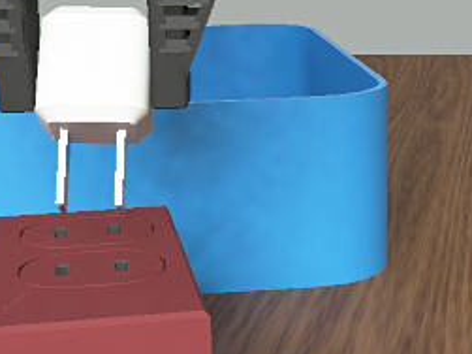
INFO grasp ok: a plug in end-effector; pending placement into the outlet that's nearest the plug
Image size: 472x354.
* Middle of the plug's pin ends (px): [90, 209]
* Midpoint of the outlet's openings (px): [92, 267]
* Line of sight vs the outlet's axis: 73 deg
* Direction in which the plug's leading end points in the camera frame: [-0.01, 0.96, -0.29]
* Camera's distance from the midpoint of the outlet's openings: 28.0 cm
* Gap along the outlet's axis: 11.6 mm
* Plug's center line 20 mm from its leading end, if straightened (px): [85, 119]
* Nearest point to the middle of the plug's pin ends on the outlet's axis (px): [89, 216]
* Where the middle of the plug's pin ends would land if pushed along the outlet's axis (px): [93, 260]
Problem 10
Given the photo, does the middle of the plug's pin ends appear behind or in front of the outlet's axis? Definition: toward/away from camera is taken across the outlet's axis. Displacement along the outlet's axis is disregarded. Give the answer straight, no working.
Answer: Behind
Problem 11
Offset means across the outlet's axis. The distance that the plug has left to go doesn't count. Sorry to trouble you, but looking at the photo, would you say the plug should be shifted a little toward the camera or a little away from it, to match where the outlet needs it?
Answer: toward
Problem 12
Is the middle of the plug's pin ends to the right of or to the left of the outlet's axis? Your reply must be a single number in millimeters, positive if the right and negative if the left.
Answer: 0.3
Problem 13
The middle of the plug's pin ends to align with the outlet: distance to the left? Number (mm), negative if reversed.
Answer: 0.3
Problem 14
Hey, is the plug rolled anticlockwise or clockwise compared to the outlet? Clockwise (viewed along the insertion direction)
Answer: Clockwise
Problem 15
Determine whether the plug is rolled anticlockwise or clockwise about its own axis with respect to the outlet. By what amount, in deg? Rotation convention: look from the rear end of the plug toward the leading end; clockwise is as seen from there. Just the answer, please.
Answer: 9 deg clockwise
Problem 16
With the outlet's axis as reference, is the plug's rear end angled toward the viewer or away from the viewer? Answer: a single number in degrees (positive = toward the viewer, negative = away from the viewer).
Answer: -30
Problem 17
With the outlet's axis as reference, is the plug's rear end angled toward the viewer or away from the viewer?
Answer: Away
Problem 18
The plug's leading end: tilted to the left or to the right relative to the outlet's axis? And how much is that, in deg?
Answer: 6 deg left
